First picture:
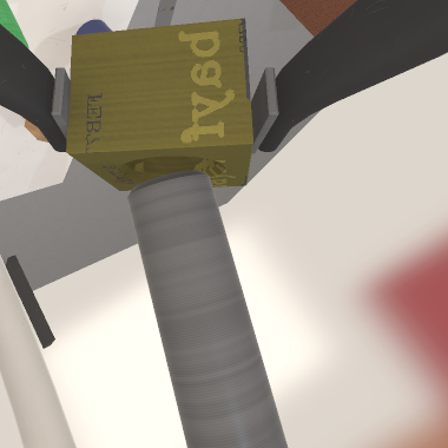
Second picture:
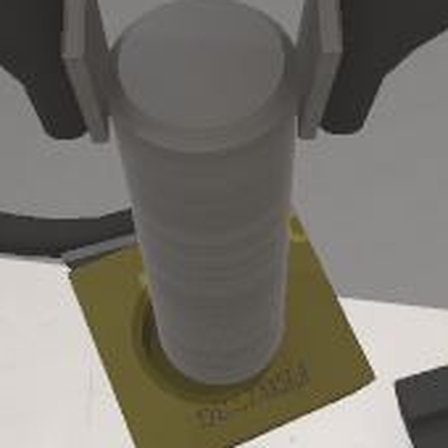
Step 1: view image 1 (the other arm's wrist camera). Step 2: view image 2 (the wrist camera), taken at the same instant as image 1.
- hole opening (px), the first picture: (171, 170)
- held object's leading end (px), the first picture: (166, 181)
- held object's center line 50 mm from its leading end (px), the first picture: (213, 359)
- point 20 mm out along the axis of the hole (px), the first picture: (172, 240)
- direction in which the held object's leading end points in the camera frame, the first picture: [-0.25, -0.94, 0.22]
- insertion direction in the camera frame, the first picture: [-0.01, -0.97, 0.25]
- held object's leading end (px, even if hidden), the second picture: (220, 328)
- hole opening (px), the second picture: (206, 327)
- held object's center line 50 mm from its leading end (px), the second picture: (211, 204)
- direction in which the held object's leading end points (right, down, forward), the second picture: [0.06, 0.54, 0.84]
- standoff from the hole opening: 2.7 mm
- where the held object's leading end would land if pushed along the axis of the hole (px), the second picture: (220, 330)
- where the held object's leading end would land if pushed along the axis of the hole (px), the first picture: (166, 172)
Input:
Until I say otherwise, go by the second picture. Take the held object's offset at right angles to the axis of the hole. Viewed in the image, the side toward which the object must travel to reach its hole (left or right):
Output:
Left
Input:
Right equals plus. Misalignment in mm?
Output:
3.0 mm
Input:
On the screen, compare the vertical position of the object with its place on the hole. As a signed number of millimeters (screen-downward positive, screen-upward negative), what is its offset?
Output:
+0.7 mm
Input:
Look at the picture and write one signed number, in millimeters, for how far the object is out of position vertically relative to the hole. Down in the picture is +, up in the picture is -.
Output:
+0.7 mm
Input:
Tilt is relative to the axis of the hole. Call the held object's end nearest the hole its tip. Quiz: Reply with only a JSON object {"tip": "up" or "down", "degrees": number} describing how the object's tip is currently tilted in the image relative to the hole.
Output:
{"tip": "down", "degrees": 14}
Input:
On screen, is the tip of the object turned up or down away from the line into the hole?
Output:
down
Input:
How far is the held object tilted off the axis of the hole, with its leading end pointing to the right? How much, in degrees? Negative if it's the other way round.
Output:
+2
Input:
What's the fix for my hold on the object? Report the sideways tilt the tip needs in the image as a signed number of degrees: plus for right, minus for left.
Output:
-2°
